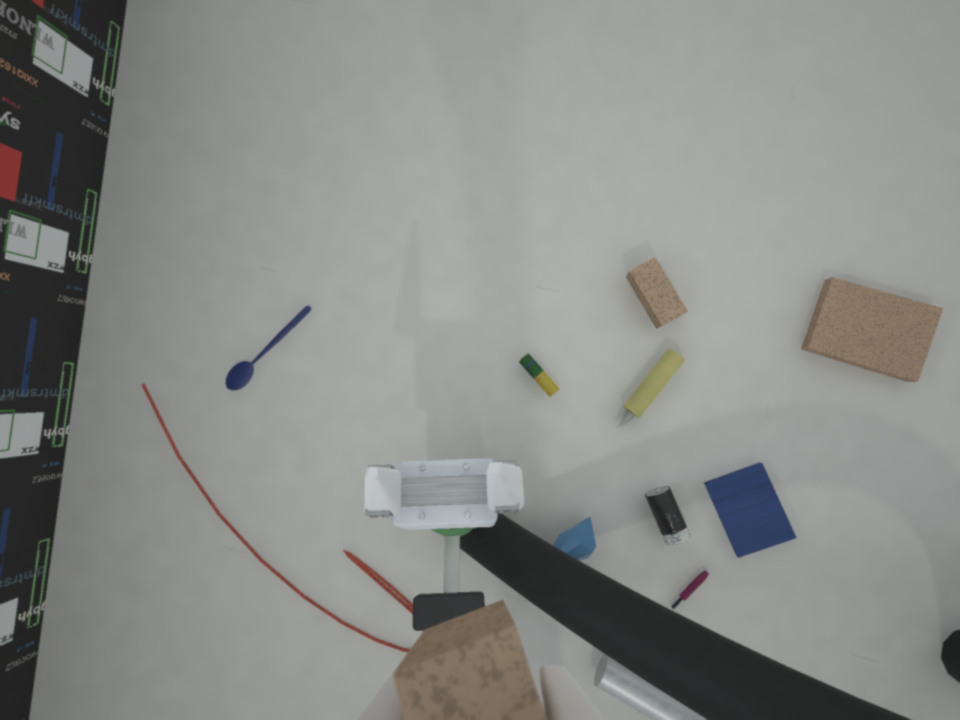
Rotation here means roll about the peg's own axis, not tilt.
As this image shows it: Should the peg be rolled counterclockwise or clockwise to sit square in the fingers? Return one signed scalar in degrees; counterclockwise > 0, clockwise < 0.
-19

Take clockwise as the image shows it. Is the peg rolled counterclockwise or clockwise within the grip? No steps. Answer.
counterclockwise

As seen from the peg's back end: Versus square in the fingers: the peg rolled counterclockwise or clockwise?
counterclockwise

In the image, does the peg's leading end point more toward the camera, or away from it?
away
